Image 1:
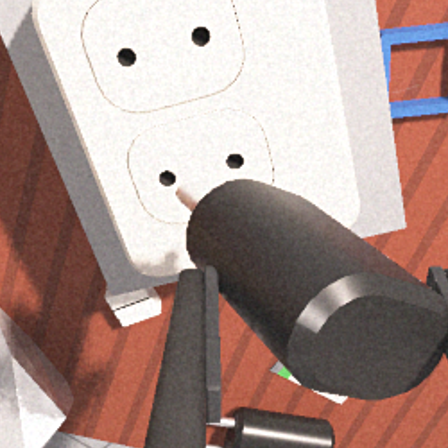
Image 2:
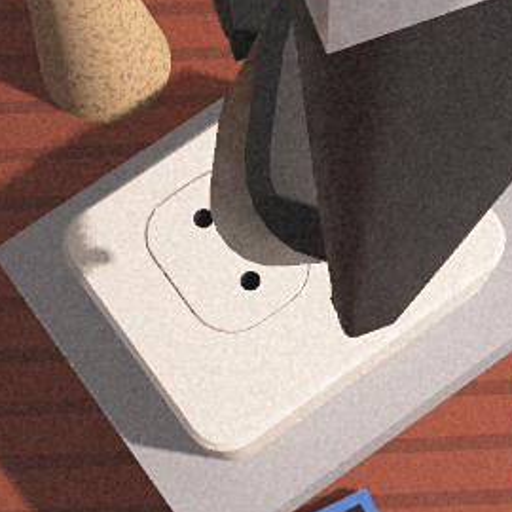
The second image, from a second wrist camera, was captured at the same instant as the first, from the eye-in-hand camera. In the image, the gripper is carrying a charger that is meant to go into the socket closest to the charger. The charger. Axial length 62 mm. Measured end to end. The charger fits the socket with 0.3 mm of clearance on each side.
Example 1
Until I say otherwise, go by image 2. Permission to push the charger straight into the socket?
Not yet. Tilt the charger's rear end 8.7° left and 21.6° away from the camera, pivoting on its tip. Turn it 42.7° counterclockwise, as seen from its rear end. Move the charger 9.6 mm left and 2.1 mm away from the camera. Then guide it straight in.
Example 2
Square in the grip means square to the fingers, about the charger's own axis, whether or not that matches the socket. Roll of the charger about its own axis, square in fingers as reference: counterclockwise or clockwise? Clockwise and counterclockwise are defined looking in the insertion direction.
Clockwise
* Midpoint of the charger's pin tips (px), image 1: (219, 202)
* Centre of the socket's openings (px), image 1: (201, 169)
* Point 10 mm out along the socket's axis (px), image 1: (201, 187)
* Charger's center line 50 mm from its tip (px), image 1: (339, 310)
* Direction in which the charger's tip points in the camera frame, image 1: [-0.39, -0.45, 0.80]
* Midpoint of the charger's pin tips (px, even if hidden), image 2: (260, 180)
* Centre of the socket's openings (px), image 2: (226, 249)
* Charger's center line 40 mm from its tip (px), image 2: (306, 146)
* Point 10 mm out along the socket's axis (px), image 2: (222, 232)
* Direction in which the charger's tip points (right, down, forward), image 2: [-0.22, -0.18, 0.96]
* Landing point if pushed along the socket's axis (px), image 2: (268, 250)
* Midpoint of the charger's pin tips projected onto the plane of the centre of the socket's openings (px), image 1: (215, 138)
